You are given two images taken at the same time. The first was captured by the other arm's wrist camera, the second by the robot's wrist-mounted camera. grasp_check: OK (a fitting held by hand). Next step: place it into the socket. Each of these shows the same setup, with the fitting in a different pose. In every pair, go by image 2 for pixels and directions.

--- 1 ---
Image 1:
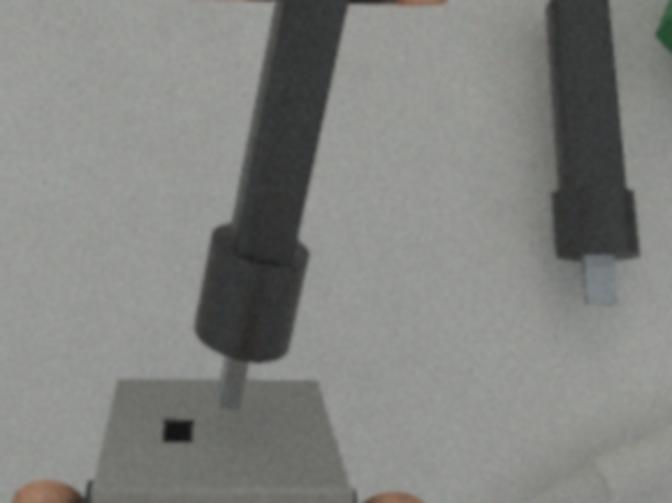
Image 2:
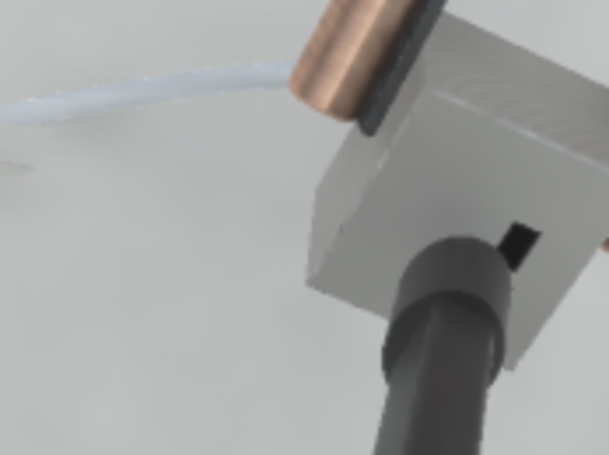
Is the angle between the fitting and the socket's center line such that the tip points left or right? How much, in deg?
Right, 6°

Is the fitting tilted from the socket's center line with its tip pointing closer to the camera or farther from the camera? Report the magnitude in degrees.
Farther, 9°
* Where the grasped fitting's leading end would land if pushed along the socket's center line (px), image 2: [459, 241]

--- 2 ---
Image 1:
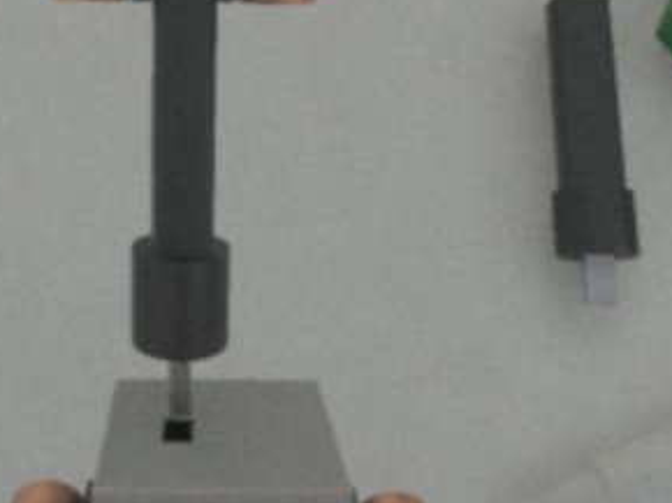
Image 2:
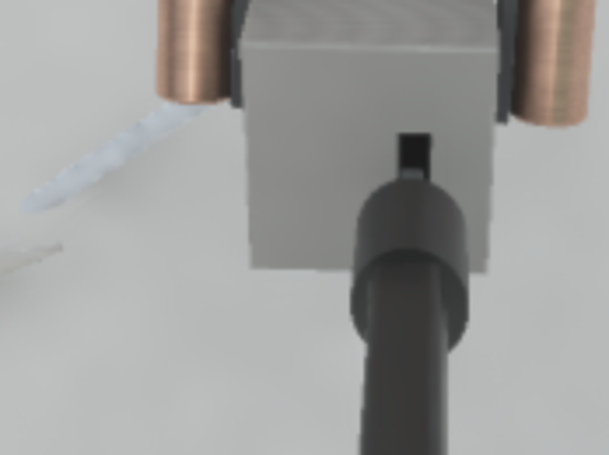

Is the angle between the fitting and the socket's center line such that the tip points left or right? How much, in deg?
0°

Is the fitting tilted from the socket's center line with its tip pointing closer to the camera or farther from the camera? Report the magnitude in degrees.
0°
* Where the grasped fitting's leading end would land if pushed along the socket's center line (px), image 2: [413, 178]

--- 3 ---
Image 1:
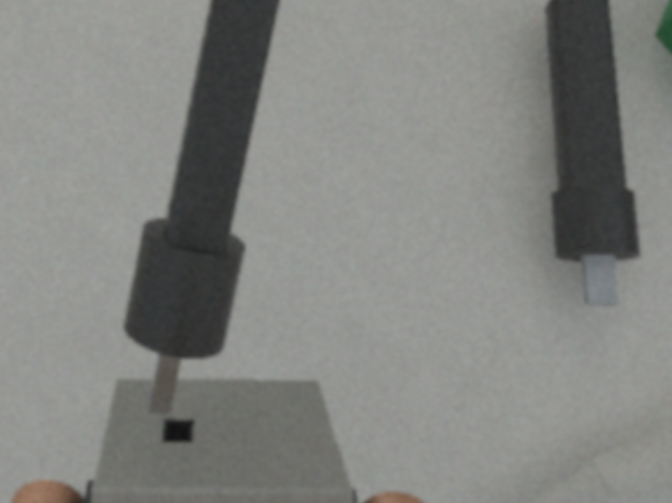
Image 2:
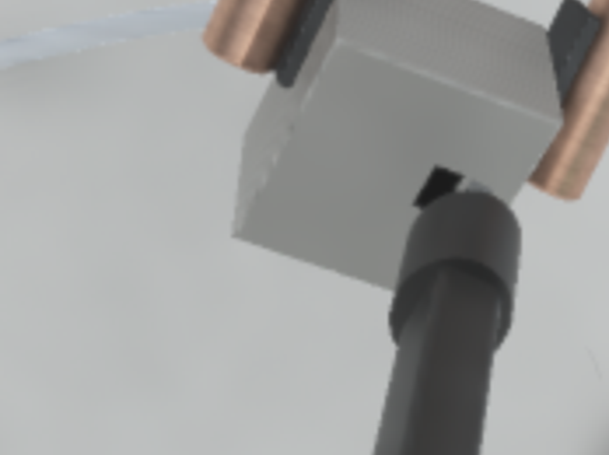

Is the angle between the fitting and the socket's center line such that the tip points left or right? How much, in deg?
Right, 9°

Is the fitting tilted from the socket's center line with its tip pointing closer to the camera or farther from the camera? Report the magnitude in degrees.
Farther, 6°
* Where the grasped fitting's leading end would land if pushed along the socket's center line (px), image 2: [469, 172]
